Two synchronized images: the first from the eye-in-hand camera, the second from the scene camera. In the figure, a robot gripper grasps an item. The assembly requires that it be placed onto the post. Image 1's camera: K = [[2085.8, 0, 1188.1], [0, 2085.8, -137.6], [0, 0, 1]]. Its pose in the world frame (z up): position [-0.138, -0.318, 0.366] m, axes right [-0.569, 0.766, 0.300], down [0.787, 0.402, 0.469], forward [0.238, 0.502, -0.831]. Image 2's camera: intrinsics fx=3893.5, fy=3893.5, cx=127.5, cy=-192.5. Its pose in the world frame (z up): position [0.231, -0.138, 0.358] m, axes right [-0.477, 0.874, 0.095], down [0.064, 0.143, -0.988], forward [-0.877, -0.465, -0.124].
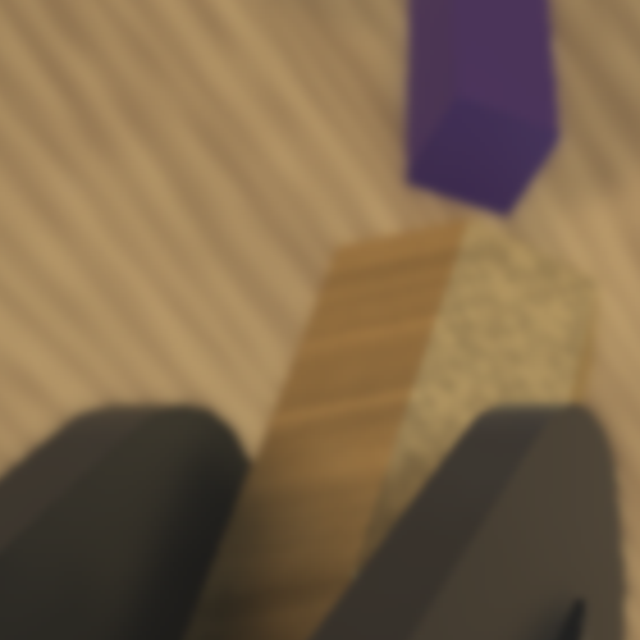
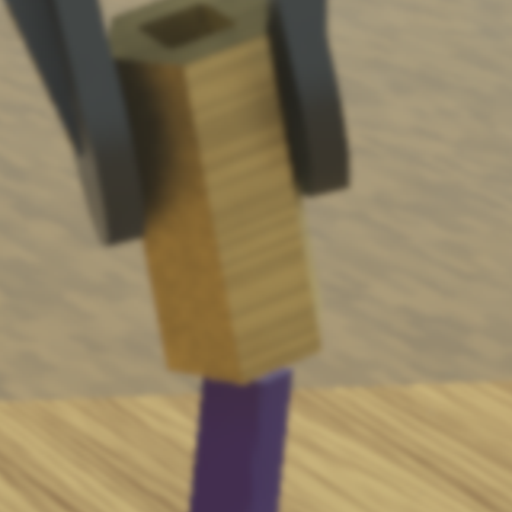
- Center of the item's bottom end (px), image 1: (470, 303)
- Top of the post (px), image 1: (483, 158)
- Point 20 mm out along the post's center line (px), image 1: (491, 409)
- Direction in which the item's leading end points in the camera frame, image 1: [0.00, -0.66, 0.75]
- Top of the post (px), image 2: (248, 368)
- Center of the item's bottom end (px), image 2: (245, 340)
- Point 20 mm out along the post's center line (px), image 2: (270, 150)
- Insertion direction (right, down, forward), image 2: [-0.10, 0.99, 0.12]
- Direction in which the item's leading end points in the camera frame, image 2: [0.17, 0.92, 0.36]
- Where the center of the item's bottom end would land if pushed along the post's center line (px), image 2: (240, 387)
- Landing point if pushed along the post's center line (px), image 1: (469, 254)
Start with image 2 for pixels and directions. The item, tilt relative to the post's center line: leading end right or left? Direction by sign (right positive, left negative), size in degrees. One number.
14
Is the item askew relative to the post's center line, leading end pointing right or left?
Right
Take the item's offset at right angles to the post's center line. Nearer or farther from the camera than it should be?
nearer
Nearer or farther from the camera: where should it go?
farther
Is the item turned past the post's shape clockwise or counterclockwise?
clockwise
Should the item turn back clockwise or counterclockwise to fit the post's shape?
counterclockwise
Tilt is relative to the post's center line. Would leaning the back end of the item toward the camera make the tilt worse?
Yes
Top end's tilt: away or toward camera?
toward
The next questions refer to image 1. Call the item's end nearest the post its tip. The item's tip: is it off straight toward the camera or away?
Toward, by 14°.
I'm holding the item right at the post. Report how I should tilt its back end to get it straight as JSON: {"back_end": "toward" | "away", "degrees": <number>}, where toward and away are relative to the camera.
{"back_end": "toward", "degrees": 14}
